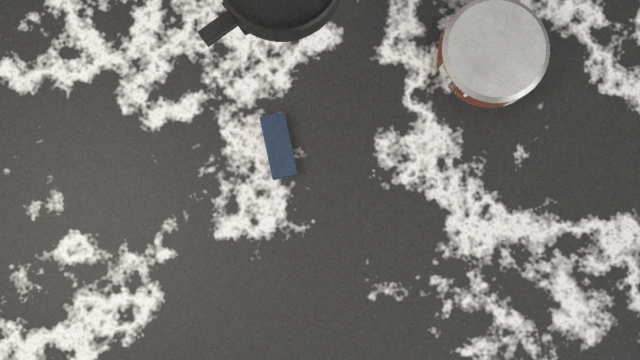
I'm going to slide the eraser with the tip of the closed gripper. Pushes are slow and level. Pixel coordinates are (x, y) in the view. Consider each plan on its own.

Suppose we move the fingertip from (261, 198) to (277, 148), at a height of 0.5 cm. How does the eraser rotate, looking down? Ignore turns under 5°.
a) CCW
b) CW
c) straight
a

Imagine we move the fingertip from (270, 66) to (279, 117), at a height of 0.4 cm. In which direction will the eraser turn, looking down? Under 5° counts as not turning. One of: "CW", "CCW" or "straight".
straight

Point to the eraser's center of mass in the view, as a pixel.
(278, 146)

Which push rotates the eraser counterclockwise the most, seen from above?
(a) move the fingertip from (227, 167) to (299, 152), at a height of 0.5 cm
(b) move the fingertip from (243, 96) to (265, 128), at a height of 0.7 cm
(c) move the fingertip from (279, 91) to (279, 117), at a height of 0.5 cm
(a)

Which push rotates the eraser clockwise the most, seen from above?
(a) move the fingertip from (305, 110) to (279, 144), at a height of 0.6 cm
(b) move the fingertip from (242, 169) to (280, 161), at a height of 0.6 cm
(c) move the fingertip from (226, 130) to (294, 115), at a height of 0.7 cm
(c)
